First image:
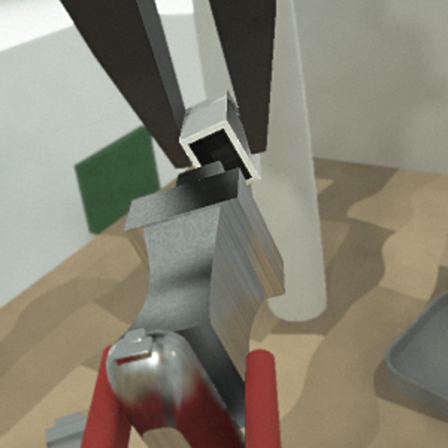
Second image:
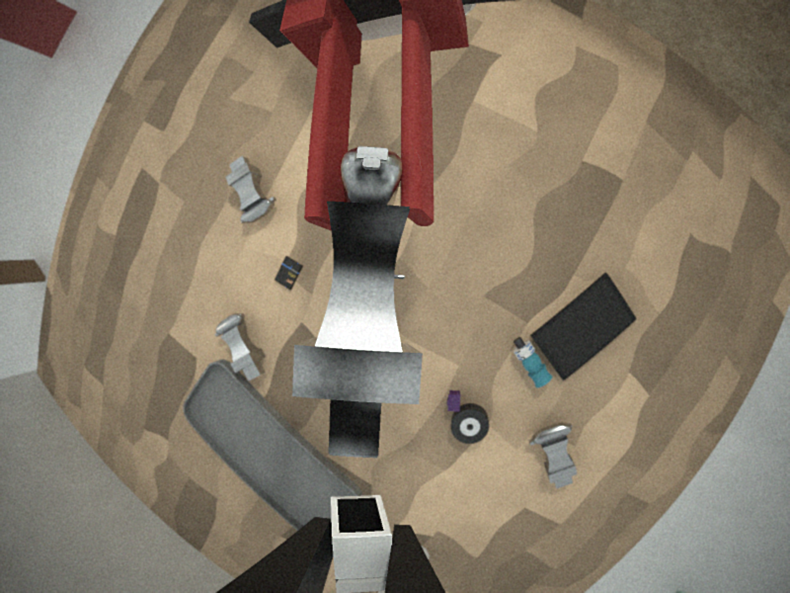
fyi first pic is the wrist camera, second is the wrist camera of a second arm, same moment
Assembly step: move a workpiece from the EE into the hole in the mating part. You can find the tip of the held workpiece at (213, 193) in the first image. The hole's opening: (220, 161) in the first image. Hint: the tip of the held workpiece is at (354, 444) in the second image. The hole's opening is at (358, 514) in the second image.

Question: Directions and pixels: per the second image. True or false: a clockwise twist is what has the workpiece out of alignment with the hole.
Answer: True
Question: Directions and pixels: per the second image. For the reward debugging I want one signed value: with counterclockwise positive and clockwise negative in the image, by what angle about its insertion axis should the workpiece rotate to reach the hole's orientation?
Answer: 5°
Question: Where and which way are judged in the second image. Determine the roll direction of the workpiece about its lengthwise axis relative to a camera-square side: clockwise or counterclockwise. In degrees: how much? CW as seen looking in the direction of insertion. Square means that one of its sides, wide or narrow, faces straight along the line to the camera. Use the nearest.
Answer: 1 degree clockwise
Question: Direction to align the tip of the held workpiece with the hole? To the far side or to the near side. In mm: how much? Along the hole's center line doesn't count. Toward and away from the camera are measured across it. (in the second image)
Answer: 4.9 mm to the far side
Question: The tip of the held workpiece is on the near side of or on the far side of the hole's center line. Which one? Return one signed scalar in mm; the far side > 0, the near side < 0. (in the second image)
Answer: -4.9
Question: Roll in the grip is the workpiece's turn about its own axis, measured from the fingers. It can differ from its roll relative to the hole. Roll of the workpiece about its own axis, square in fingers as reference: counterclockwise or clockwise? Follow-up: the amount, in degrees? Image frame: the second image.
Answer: 22 degrees counterclockwise
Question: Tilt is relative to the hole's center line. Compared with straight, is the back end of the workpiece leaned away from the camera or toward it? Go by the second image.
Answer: Away from the camera
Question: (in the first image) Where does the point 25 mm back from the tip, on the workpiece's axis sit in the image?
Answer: (206, 260)
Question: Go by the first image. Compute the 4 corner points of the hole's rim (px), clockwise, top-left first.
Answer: (187, 144), (223, 127), (252, 177), (217, 192)
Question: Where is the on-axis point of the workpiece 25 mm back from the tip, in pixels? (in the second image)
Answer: (359, 348)
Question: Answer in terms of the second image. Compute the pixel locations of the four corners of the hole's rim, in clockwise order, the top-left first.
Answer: (337, 498), (375, 497), (383, 530), (339, 532)
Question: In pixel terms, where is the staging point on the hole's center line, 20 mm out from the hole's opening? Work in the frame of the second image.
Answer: (357, 453)
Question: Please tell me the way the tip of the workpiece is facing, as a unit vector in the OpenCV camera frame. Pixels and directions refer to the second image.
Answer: [-0.06, 1.00, -0.06]
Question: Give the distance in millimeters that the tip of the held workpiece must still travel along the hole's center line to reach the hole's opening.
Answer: 24.8 mm
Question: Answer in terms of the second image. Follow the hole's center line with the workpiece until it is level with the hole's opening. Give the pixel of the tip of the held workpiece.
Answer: (356, 523)
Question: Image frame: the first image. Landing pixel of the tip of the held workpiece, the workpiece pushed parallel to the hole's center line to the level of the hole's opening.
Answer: (215, 146)
